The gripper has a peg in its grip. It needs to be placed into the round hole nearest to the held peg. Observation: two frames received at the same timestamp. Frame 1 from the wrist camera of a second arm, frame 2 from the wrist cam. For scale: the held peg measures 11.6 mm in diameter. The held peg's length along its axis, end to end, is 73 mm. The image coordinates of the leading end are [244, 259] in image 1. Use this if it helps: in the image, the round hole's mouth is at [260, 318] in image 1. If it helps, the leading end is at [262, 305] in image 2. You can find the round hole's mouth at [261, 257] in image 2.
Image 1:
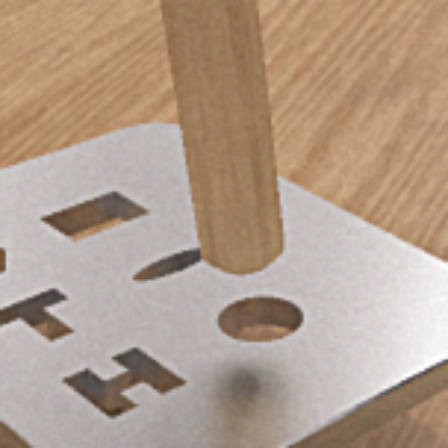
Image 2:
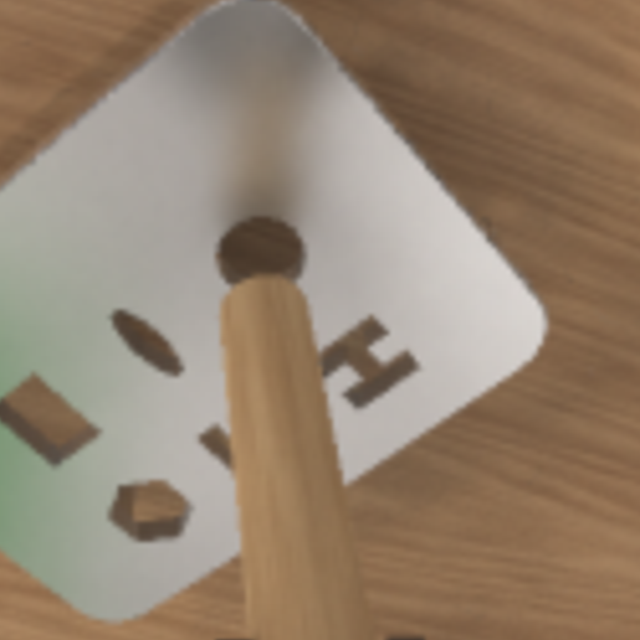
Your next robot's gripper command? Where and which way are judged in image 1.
Tilt the peg's tail end 3° to the right and 3° away from the viewer, pivoting on its leading end. Move the peg 1.7 mm to the right. Then guide it straight in.
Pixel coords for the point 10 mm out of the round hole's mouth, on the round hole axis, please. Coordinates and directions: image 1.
[256, 256]
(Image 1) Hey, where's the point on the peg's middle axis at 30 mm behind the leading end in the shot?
[216, 56]
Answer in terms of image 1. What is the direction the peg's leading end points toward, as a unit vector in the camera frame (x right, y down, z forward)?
[0.03, 0.77, 0.64]
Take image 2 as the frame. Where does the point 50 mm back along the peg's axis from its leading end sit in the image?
[305, 595]
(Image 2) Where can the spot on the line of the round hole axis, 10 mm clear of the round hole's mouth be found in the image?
[262, 295]
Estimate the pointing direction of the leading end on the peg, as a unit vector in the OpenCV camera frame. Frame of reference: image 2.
[-0.06, -0.53, 0.84]
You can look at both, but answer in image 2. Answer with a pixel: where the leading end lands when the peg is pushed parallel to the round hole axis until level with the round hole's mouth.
[261, 268]
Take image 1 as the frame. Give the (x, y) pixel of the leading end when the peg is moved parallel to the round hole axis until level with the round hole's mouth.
[248, 318]
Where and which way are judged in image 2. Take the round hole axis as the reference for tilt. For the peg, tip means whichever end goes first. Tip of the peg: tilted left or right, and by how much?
Left by 3°
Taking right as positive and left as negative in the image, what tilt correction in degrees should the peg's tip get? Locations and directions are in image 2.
3°
